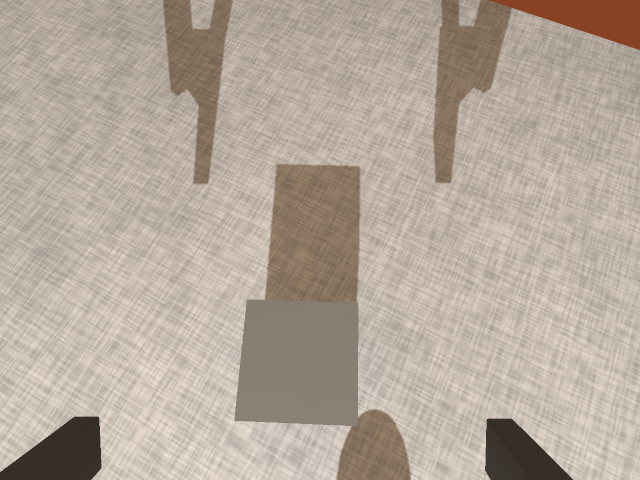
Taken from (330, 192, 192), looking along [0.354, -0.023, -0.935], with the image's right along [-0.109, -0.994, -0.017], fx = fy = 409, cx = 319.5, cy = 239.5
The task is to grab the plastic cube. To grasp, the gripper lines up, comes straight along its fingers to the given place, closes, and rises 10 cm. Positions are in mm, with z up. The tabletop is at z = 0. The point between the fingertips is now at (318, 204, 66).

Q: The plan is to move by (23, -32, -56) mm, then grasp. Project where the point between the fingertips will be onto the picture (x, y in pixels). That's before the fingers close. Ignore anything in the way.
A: (373, 360)

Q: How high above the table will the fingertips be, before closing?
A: 10 mm

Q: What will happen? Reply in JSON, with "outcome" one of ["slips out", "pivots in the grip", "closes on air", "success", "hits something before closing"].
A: {"outcome": "success"}
